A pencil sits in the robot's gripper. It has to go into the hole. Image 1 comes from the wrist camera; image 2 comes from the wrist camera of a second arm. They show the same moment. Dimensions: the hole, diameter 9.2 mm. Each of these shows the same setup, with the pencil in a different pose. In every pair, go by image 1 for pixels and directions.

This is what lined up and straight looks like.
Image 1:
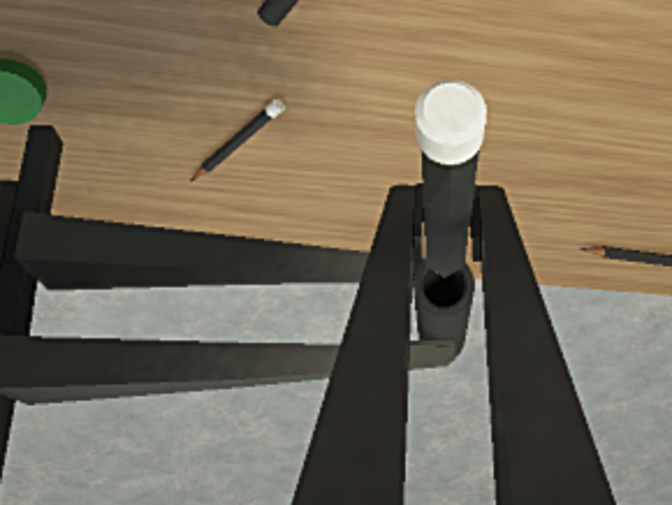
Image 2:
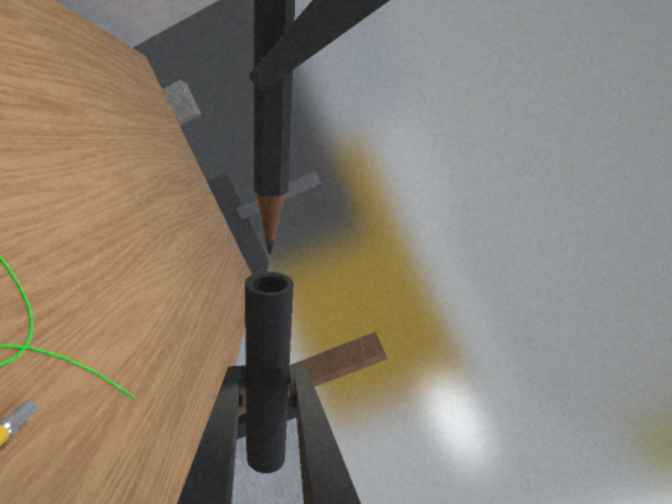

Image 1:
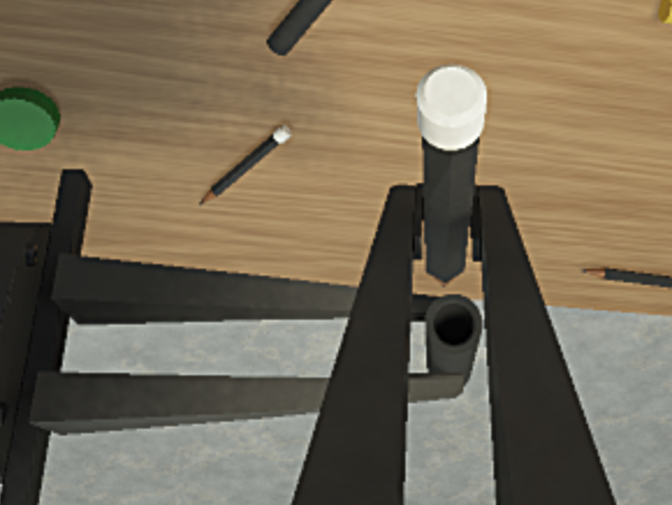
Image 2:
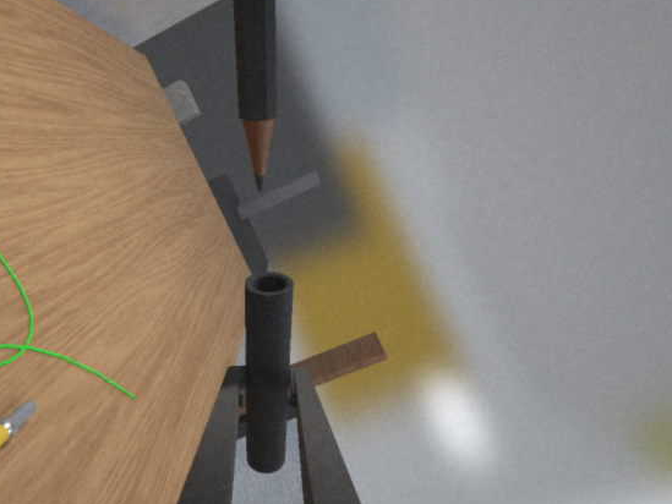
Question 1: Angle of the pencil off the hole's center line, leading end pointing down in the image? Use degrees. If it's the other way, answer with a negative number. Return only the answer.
2
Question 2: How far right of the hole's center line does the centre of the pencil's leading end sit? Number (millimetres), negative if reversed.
-2.5
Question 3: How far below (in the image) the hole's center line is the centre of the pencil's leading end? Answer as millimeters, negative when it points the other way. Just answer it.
-2.6

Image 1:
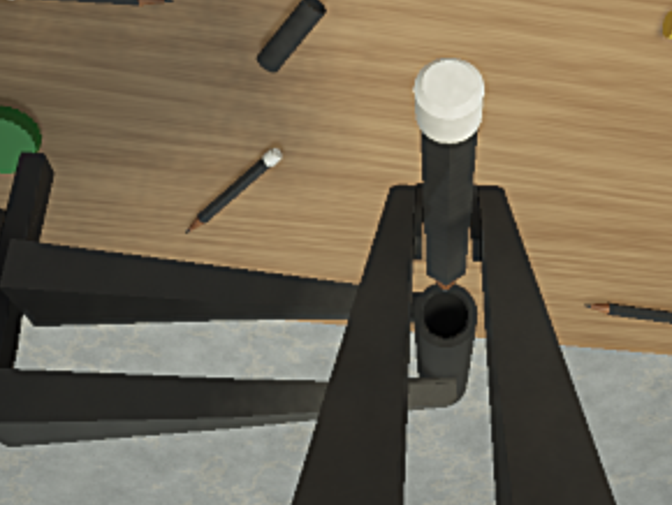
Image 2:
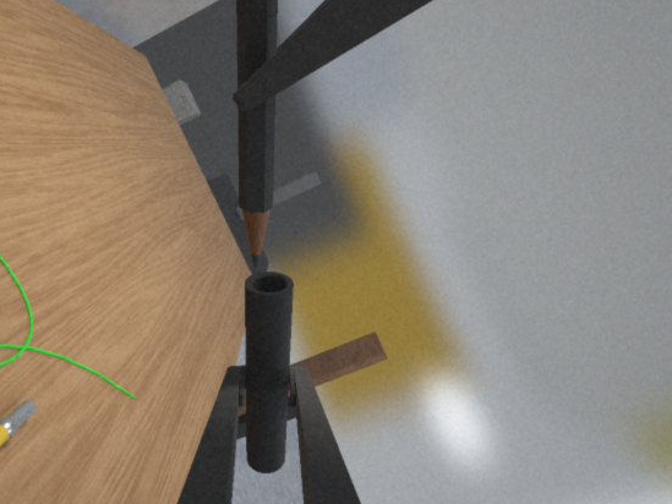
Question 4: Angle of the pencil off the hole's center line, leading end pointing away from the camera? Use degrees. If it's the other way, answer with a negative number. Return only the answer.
0
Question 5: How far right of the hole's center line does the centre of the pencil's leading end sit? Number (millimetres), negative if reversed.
-0.2
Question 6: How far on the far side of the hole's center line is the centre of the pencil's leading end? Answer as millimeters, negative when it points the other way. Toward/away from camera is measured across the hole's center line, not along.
3.7

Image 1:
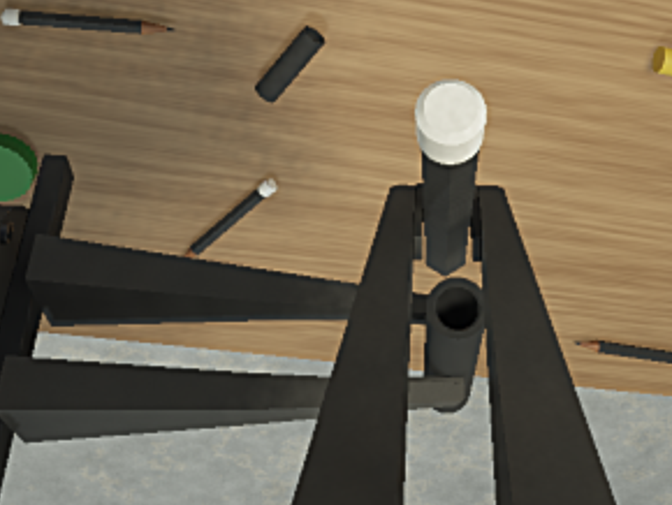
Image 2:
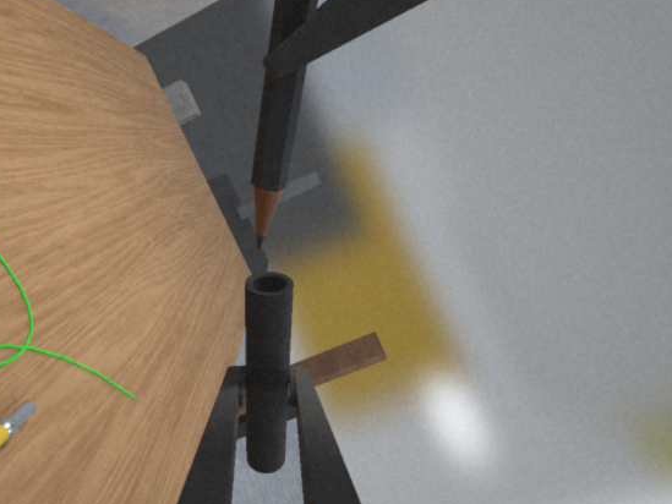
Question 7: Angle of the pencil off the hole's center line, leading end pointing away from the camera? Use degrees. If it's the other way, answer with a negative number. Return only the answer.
8
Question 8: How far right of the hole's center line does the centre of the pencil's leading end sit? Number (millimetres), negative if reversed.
-3.4
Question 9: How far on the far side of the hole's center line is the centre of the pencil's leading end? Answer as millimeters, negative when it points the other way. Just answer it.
2.4
